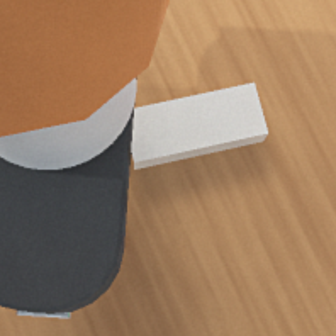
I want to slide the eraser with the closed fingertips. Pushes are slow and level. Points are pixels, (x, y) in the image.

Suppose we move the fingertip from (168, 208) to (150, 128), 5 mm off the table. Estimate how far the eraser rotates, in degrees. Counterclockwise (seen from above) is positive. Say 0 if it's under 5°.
-42
